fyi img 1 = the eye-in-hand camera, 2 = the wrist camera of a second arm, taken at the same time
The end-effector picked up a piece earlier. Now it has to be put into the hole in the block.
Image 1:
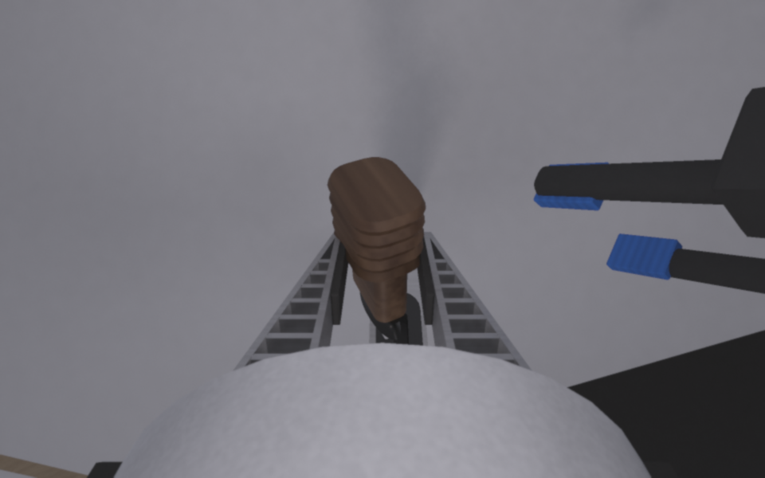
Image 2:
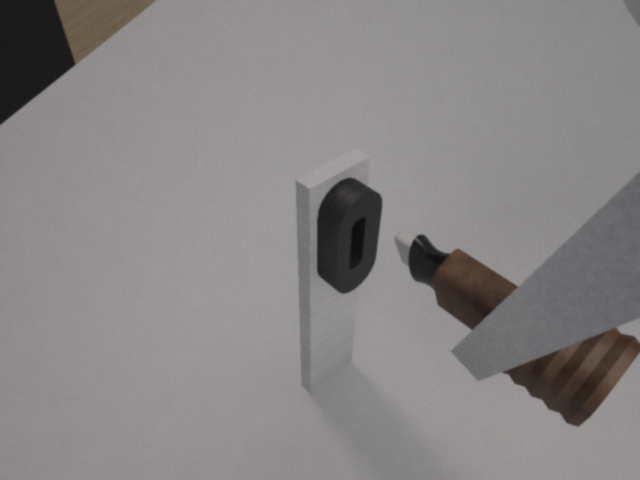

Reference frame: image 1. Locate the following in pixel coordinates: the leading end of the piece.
(379, 321)
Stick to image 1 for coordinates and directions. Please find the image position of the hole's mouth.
(400, 333)
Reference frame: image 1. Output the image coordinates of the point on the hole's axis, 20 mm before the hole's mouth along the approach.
(402, 302)
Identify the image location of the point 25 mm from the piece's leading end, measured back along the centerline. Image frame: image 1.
(378, 275)
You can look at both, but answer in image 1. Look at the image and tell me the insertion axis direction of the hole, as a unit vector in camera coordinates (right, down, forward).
[0.00, 0.70, 0.72]
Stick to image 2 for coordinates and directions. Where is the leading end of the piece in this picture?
(401, 246)
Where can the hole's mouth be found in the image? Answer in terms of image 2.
(357, 244)
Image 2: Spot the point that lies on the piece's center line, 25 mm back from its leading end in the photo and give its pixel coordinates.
(474, 296)
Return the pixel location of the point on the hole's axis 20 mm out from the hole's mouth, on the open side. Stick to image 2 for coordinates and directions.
(409, 281)
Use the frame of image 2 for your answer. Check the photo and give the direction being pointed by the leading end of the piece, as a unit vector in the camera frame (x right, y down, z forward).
[-0.69, -0.52, 0.51]
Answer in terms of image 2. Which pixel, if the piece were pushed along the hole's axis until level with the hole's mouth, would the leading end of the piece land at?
(376, 229)
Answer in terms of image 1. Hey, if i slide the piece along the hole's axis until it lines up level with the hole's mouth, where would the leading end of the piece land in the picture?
(380, 335)
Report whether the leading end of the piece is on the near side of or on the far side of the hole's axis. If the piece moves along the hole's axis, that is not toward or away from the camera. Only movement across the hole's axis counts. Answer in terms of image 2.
far side
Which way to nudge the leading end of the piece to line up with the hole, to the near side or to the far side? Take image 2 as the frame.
near side
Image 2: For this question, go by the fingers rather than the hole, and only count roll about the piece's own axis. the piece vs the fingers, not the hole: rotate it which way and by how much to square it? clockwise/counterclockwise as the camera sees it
clockwise, 25°
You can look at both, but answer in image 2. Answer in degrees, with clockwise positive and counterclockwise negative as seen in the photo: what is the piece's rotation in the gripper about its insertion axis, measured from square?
-25°
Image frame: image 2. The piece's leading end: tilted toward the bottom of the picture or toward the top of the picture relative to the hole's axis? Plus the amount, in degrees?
1° up
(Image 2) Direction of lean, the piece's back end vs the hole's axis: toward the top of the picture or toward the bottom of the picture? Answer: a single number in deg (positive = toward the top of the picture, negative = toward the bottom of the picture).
-1
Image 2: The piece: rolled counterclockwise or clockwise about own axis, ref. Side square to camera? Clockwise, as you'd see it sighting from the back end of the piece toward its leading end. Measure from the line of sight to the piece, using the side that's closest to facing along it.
clockwise
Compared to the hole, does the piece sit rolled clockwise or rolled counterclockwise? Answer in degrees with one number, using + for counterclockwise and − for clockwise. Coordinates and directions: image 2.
25
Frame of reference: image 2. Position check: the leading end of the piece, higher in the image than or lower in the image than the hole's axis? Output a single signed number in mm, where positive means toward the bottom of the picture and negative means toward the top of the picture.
-7
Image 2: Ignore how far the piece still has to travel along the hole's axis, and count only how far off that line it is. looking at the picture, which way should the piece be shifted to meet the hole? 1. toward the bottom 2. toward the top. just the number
1
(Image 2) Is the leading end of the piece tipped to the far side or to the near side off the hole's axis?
near side
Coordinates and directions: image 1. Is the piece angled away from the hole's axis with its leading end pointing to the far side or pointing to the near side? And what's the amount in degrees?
2° to the near side
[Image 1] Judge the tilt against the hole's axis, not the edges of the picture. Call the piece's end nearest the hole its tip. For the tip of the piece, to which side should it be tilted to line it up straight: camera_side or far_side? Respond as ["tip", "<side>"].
["tip", "far_side"]
